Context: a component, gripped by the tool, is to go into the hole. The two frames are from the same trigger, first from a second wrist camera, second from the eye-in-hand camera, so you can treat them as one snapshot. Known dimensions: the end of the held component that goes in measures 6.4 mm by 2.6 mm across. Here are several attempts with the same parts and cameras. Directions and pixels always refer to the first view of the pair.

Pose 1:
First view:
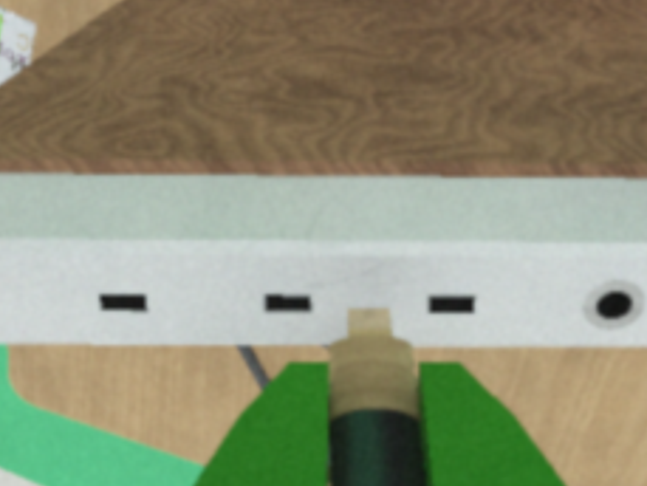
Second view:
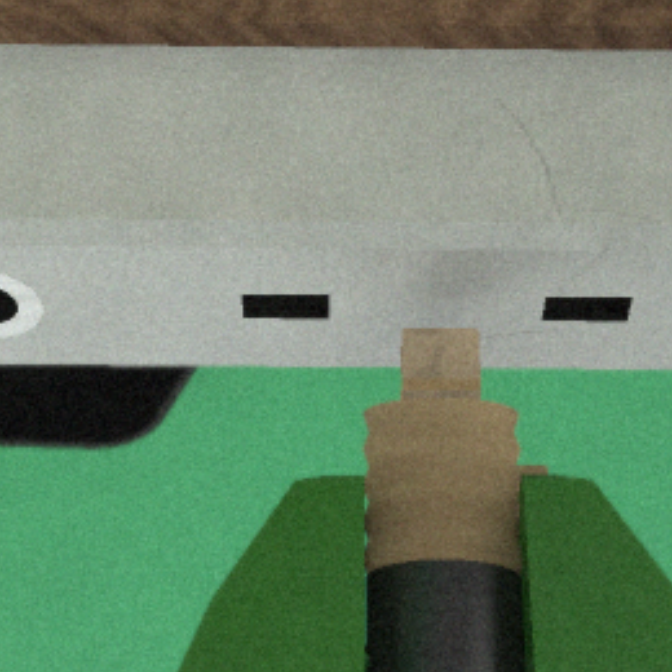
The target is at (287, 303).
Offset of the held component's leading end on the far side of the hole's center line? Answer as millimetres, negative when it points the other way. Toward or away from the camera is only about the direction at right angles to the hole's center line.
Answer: -0.4
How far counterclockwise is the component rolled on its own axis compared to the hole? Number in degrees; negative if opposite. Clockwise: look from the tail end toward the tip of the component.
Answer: 1
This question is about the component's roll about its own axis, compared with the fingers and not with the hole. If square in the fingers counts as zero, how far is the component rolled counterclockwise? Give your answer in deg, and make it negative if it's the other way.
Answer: 0
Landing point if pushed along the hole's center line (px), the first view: (368, 302)
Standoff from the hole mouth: 2.7 mm

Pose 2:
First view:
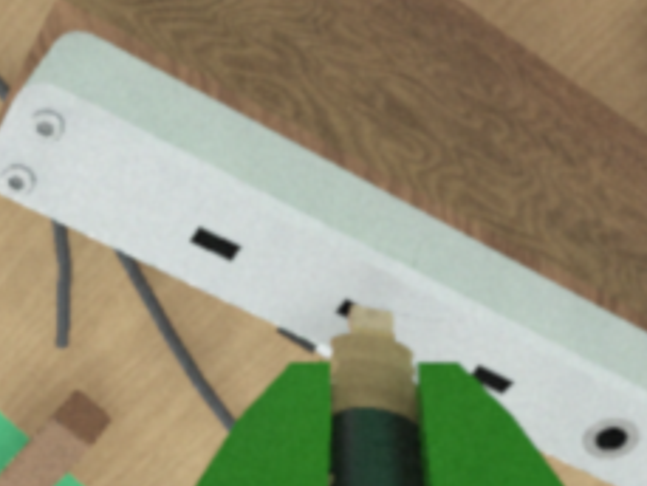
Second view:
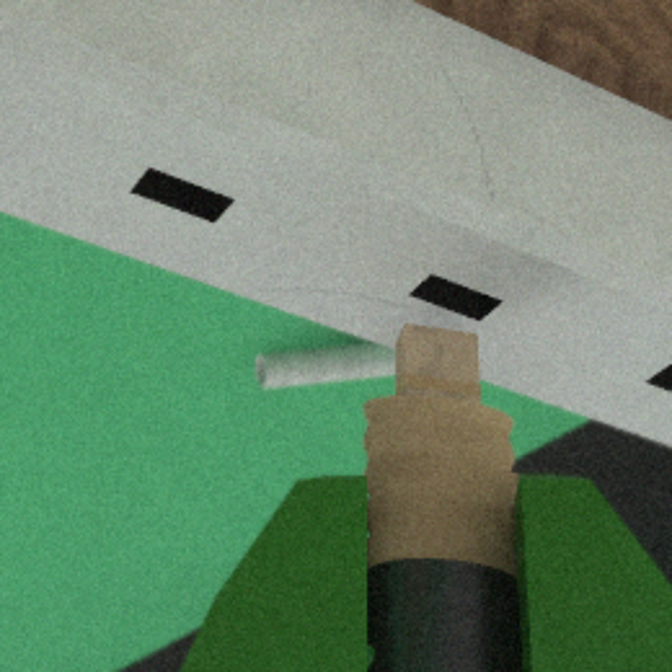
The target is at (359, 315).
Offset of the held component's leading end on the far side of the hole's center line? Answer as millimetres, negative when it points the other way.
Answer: -2.1
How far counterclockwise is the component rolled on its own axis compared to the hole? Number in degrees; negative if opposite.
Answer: 18
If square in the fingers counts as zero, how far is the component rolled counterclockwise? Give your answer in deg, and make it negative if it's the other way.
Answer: -14
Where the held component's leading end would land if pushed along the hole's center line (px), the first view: (370, 304)
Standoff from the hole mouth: 2.4 mm
